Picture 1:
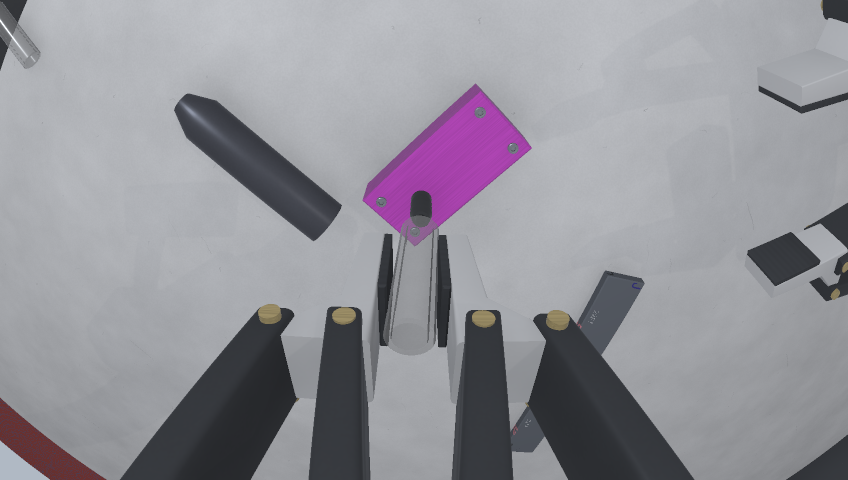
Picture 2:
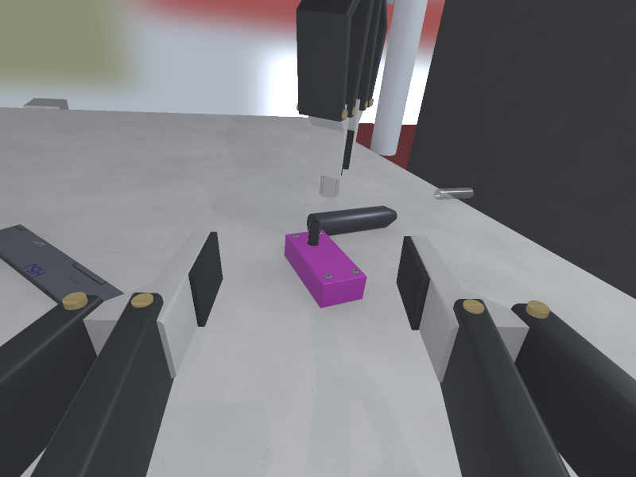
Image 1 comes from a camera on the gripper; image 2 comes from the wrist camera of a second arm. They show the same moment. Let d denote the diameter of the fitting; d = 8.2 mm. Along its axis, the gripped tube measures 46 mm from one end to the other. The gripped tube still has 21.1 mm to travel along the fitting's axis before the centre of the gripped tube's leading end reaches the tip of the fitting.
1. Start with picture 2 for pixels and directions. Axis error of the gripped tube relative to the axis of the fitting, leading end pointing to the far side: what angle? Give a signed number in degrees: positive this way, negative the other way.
-2
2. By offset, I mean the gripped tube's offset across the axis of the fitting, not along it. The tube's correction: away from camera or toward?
Away from the camera.
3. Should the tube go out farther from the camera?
Yes
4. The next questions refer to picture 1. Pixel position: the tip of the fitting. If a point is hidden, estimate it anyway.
(420, 219)
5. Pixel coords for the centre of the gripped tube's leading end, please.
(420, 231)
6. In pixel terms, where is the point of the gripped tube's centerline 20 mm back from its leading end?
(416, 269)
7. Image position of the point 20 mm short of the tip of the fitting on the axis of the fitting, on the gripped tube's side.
(420, 248)
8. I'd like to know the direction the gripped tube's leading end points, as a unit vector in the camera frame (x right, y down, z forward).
[0.04, -0.52, 0.85]
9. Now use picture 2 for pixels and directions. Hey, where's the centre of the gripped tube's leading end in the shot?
(328, 194)
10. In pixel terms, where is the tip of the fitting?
(315, 221)
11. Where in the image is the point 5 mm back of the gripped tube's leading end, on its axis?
(329, 187)
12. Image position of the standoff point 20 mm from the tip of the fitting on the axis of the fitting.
(318, 193)
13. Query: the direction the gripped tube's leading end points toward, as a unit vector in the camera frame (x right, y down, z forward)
[-0.09, 0.89, 0.44]
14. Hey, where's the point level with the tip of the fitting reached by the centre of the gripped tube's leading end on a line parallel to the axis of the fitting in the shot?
(324, 223)
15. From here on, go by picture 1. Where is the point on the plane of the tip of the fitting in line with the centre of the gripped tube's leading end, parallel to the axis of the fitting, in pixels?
(420, 202)
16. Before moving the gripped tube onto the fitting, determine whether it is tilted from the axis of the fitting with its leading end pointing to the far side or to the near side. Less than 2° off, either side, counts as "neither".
neither
